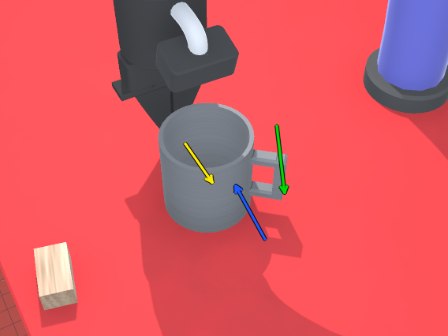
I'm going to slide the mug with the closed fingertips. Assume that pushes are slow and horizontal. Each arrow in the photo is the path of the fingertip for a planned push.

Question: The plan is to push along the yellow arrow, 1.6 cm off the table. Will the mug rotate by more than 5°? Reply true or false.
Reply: false
